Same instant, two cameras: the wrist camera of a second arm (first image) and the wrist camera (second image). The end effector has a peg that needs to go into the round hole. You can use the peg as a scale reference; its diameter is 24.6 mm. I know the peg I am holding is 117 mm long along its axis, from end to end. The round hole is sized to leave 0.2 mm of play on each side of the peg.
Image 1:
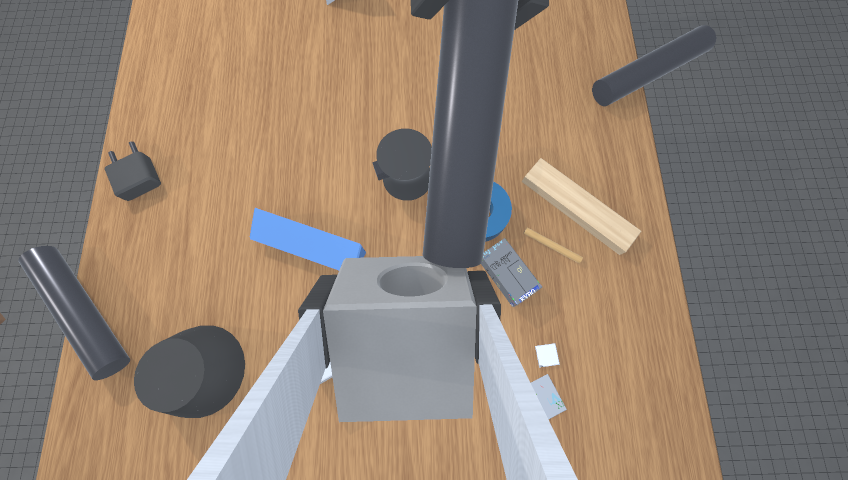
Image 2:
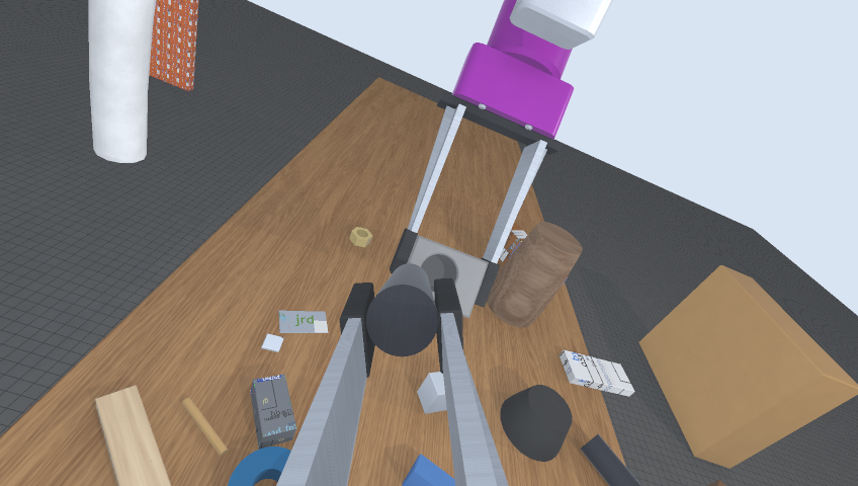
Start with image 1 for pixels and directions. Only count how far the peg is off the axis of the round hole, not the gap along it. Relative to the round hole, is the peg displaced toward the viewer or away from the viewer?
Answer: Away from the viewer
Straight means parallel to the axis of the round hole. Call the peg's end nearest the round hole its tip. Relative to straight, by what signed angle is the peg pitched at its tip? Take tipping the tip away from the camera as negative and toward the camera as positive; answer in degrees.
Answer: +4.8°
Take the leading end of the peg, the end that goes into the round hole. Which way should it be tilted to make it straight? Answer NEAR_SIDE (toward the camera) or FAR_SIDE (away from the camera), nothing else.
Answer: FAR_SIDE
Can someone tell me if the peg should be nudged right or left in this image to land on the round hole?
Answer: It should be nudged left.
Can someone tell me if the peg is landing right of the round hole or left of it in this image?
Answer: It's landing right of it.
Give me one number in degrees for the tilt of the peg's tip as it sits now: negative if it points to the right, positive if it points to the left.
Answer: +5.9°
